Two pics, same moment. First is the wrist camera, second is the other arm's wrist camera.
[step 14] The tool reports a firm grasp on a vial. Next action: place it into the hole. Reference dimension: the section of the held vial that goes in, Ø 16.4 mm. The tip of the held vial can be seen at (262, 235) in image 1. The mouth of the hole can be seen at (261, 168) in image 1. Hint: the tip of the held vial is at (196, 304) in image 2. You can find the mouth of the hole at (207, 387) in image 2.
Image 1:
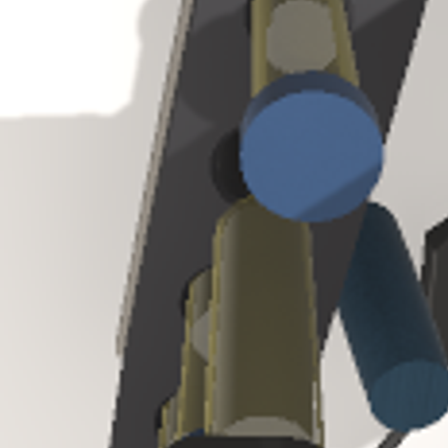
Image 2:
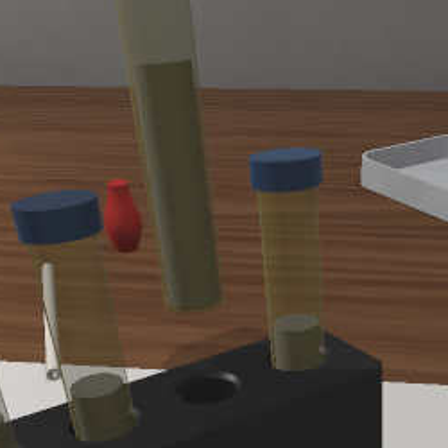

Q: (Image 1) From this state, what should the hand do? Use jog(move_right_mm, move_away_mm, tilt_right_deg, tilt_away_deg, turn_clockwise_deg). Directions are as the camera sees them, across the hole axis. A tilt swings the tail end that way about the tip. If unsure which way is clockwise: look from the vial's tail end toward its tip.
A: jog(-0.2, -0.2, 0, 0, 0)
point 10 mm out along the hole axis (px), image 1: (261, 192)
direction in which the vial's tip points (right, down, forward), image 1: [0.01, -0.60, 0.80]
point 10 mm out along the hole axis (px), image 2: (203, 356)
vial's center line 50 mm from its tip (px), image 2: (167, 107)
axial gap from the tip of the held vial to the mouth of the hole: 25.9 mm
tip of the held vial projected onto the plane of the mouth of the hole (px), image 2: (207, 387)
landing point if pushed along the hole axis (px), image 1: (262, 169)
